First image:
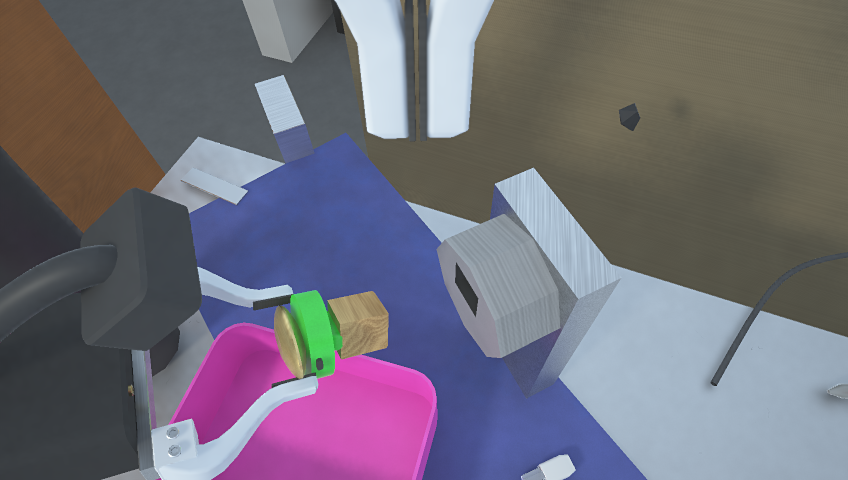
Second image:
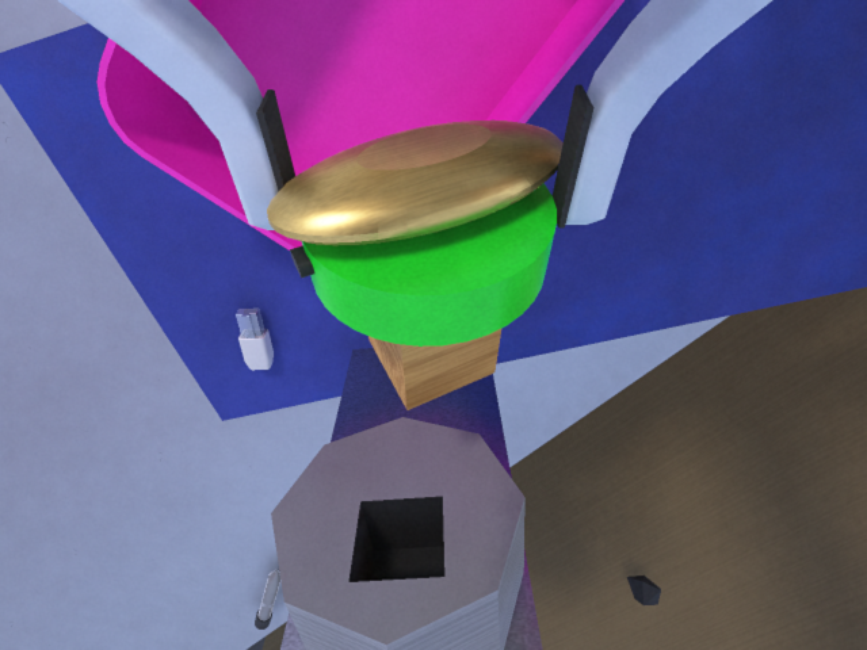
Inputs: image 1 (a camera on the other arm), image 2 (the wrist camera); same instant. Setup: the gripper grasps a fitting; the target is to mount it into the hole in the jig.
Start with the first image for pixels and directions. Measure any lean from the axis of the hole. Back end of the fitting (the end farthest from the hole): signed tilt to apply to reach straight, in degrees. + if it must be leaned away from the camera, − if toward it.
13.9°
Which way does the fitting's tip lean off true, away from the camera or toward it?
Away
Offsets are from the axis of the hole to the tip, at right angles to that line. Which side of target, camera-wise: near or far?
Far.
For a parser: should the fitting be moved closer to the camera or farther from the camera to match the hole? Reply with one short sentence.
It should be moved closer to the camera.
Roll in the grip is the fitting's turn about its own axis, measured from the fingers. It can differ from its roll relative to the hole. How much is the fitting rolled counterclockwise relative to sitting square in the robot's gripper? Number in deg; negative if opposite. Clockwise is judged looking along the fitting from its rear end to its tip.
+25.6
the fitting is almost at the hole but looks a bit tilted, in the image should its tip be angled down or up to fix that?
its tip should be angled up.
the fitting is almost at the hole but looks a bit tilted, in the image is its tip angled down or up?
its tip is angled down.
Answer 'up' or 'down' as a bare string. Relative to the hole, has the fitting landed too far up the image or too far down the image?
up
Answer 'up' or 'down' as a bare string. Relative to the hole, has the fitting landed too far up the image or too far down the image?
up
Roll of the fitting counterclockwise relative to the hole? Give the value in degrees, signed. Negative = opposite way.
+25.6
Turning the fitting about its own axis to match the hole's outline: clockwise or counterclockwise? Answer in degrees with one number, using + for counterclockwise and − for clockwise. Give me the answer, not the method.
-25.6
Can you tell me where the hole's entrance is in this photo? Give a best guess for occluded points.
[466, 290]
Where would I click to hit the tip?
[380, 318]
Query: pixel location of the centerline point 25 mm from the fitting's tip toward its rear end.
[340, 328]
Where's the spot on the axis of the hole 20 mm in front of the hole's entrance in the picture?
[434, 304]
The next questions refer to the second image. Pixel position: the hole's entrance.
[399, 536]
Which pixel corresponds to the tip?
[430, 358]
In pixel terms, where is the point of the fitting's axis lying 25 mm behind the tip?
[429, 291]
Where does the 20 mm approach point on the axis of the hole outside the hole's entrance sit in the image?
[389, 490]
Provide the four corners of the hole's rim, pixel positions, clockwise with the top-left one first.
[360, 501], [442, 496], [444, 576], [348, 582]
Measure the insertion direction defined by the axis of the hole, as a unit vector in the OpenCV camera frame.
[0.09, 0.85, 0.52]
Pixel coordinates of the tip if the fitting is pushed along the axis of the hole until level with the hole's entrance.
[444, 483]
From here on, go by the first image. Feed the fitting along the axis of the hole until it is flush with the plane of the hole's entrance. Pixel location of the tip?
[454, 284]
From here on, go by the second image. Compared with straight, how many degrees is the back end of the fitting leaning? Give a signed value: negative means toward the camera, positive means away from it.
-17.5°
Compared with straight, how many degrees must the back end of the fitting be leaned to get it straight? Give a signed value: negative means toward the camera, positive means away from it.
+17.5°
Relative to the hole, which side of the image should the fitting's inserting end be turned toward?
Right
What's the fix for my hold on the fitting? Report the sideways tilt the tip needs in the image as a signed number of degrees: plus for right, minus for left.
2.1°
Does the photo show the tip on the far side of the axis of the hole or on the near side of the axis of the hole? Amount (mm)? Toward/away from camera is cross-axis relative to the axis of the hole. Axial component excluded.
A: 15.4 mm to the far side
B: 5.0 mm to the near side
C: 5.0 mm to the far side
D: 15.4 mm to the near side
A
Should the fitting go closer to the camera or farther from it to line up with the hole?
Closer
